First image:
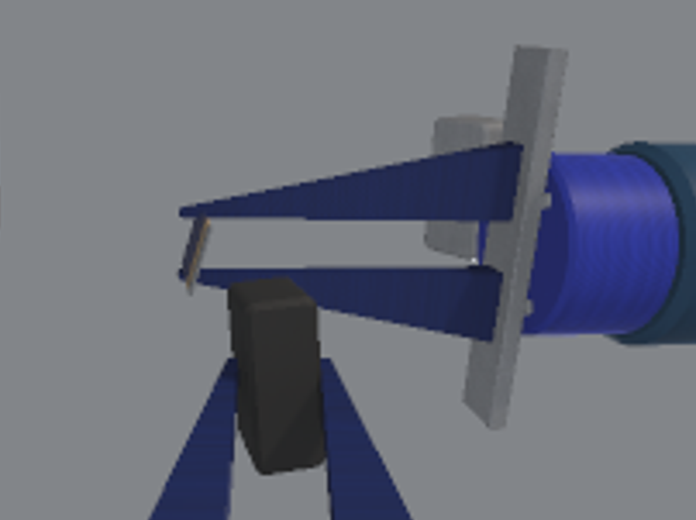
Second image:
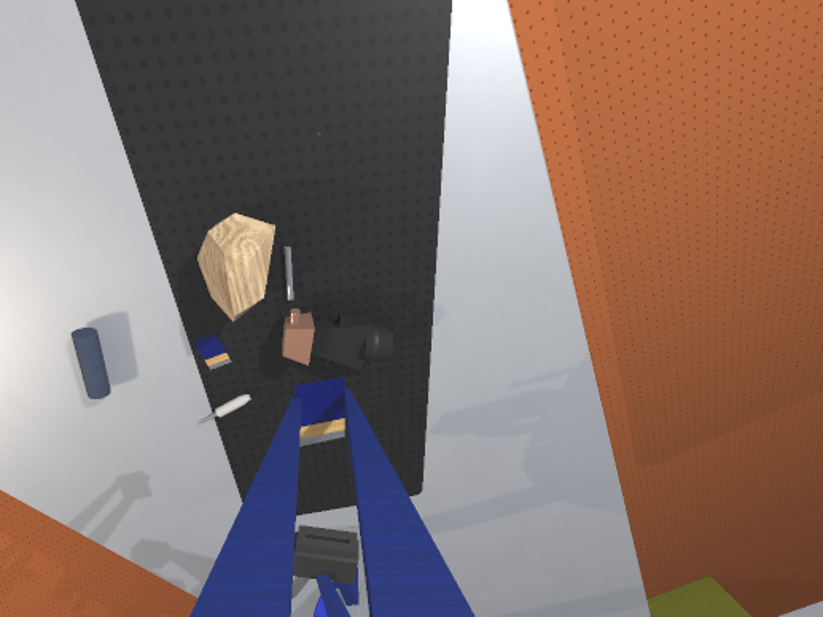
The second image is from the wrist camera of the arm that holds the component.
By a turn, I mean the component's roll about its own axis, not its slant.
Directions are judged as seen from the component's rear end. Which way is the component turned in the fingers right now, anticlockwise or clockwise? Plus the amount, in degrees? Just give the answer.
Anticlockwise, 14°
